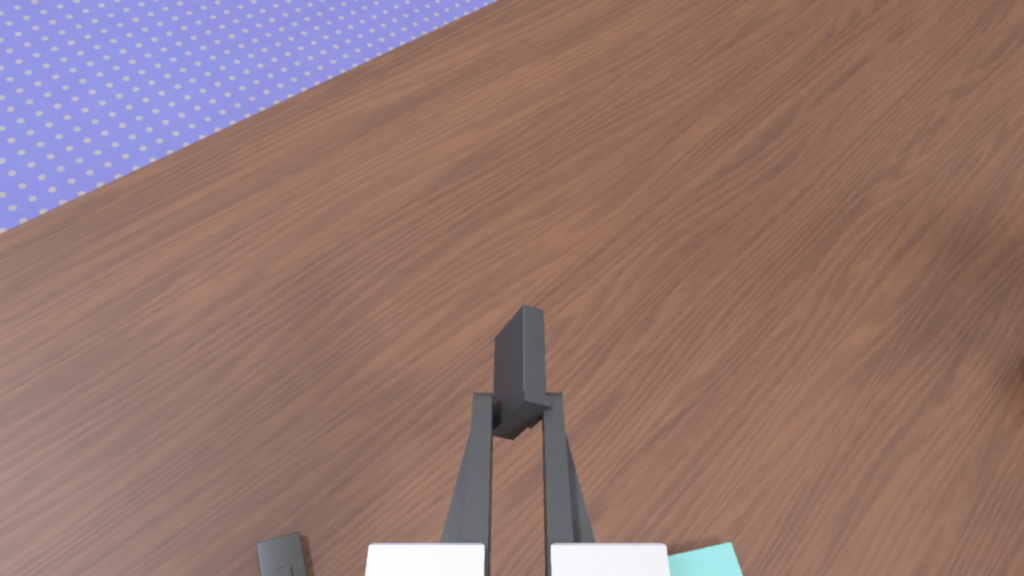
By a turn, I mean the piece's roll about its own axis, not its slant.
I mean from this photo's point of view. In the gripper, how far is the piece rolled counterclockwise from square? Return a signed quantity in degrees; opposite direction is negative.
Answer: -26
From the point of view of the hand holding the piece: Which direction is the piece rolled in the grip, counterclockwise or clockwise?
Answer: clockwise
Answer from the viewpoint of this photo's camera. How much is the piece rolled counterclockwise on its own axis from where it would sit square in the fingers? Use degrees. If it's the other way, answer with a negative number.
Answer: -26
